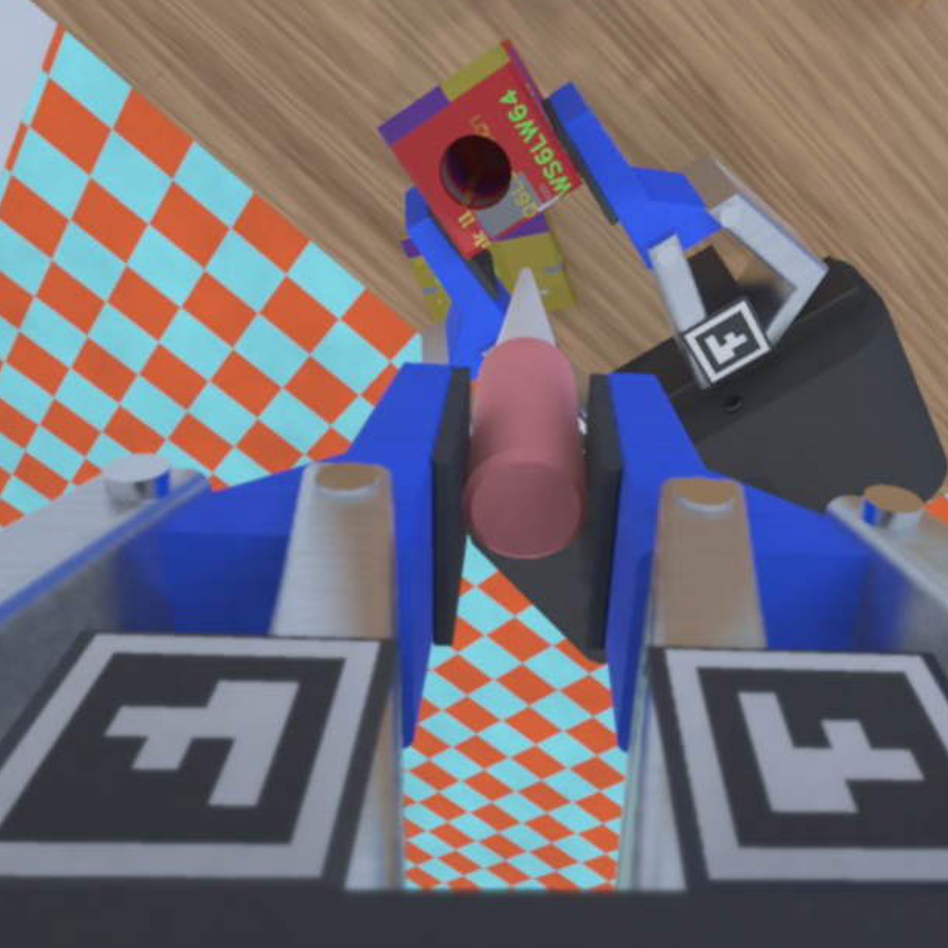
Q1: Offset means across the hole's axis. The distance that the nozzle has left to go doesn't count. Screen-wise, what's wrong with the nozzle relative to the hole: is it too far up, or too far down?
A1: It's too far down on the screen.
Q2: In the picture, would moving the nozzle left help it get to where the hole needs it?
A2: Yes
